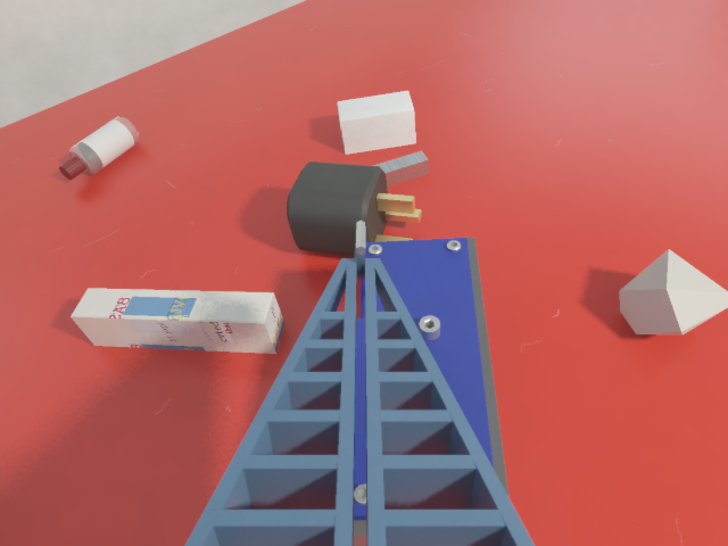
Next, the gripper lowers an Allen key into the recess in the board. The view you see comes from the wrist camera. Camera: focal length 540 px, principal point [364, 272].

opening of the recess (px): [429, 323]
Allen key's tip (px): [360, 315]
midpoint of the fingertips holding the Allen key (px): [360, 265]
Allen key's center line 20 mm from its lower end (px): [360, 266]
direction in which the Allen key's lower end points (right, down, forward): [-0.01, 0.80, 0.60]
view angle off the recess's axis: 37°
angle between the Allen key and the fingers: 90°
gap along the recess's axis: 8.8 mm
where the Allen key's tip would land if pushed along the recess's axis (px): [363, 331]
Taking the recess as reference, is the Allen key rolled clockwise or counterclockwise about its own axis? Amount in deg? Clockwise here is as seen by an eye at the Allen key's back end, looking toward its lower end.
Unclear from this view: probably between 25° clockwise and 13° counterclockwise. I'd look again from closer, or from another side.
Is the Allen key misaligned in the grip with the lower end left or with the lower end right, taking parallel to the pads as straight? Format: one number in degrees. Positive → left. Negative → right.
0
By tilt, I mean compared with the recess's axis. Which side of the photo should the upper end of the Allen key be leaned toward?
The left.
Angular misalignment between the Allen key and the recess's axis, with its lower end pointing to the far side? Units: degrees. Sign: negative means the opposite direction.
-10
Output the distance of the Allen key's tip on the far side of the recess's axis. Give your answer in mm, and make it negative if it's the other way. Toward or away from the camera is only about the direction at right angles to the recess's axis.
-0.1
